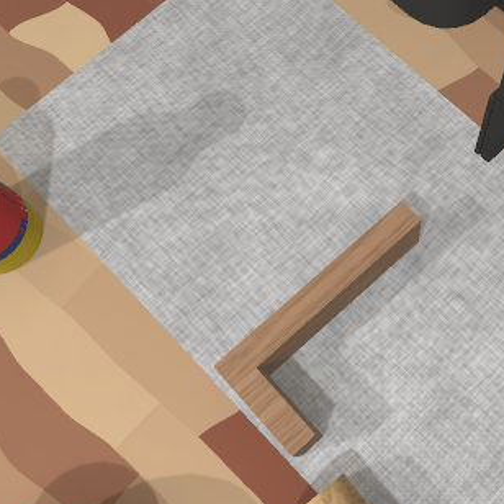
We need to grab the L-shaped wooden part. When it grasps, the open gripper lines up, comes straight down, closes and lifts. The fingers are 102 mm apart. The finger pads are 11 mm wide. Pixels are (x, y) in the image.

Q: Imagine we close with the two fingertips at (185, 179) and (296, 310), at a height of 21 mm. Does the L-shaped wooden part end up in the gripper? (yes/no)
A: no
